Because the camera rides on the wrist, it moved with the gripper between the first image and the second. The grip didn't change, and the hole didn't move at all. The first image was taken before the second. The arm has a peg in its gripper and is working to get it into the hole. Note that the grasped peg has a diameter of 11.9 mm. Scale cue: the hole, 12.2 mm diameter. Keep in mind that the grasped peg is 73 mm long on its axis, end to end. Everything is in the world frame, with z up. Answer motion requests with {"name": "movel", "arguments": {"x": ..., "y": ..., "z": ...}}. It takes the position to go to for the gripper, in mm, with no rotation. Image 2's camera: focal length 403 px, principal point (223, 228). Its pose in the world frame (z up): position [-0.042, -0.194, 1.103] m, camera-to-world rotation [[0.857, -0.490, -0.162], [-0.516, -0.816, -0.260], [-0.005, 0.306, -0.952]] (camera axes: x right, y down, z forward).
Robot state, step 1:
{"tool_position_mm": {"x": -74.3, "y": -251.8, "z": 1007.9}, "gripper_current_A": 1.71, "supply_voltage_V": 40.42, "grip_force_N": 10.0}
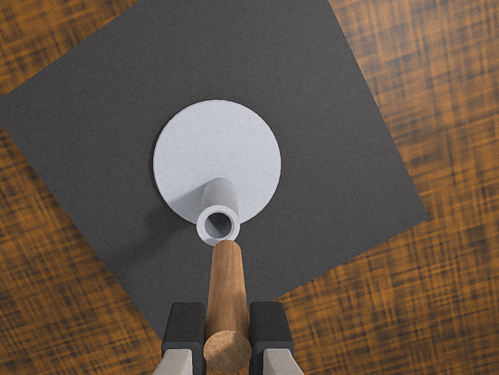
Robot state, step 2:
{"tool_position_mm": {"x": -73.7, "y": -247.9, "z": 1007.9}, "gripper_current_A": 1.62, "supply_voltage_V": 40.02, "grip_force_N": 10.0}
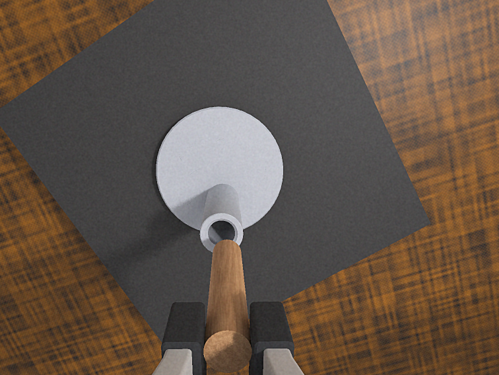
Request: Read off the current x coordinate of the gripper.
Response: -73.7
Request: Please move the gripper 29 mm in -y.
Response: {"name": "movel", "arguments": {"x": -73.7, "y": -276.9, "z": 1007.9}}
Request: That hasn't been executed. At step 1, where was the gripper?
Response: {"x": -74.3, "y": -251.8, "z": 1007.9}
